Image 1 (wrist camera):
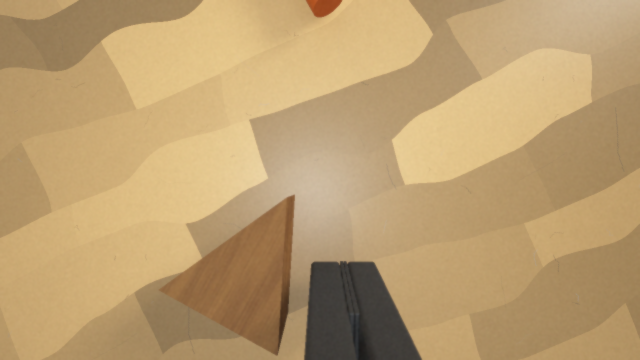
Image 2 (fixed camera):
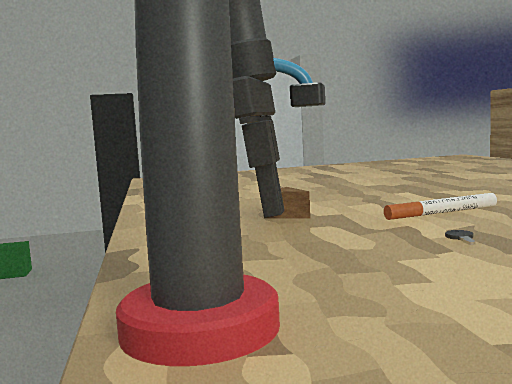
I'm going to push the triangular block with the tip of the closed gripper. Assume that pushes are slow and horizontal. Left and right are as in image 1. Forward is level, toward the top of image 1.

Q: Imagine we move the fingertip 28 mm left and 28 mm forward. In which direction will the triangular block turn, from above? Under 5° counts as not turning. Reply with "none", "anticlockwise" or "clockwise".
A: anticlockwise

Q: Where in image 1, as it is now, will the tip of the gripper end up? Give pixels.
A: (278, 216)
